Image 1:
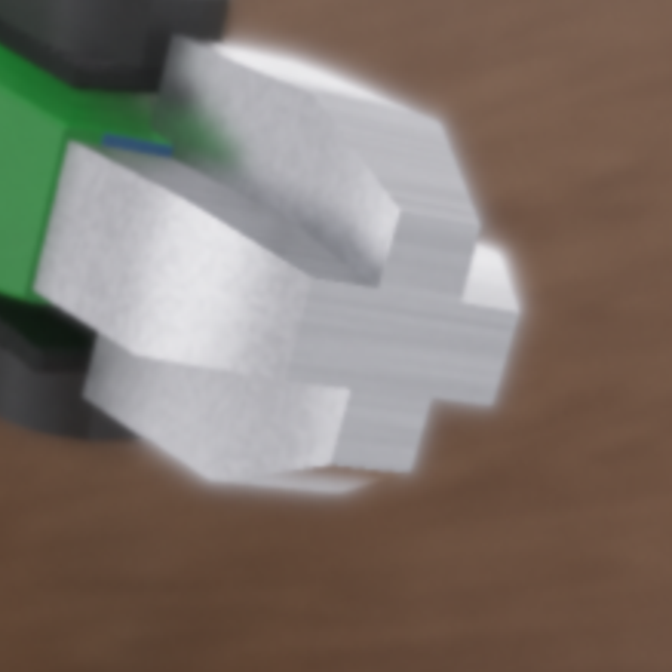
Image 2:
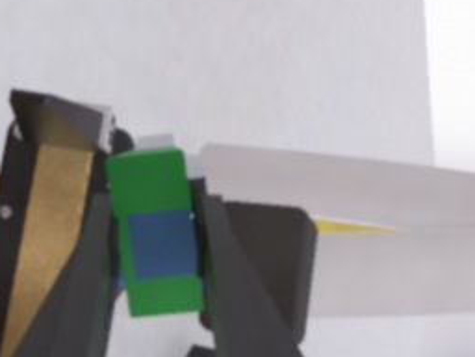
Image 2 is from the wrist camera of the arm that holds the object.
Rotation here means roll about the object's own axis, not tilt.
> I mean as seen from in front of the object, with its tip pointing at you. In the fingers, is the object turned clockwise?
yes
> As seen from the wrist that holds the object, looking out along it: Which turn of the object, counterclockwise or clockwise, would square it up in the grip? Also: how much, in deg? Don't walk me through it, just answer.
7 deg clockwise
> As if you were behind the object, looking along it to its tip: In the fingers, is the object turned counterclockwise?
yes
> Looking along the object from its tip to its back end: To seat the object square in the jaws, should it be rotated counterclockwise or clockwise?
counterclockwise
